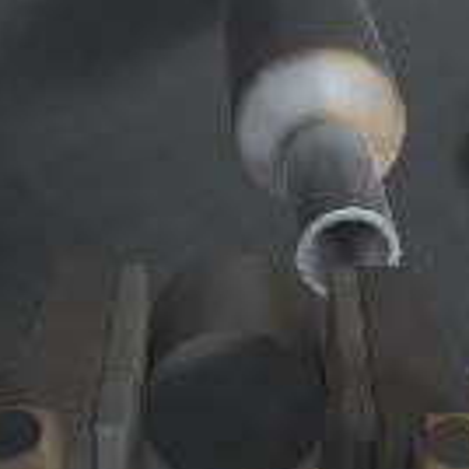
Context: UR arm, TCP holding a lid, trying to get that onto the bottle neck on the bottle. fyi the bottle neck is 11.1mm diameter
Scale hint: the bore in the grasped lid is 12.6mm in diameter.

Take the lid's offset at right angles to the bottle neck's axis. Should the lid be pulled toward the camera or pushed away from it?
pushed
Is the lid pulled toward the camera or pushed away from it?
pulled
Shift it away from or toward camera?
Away
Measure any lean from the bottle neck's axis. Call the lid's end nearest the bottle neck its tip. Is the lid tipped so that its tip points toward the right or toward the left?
Its tip points toward the right.
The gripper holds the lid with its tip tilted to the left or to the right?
The tip is tilted to the right.
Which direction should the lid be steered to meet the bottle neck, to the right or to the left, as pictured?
It should be steered to the right.
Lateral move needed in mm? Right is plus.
12 mm
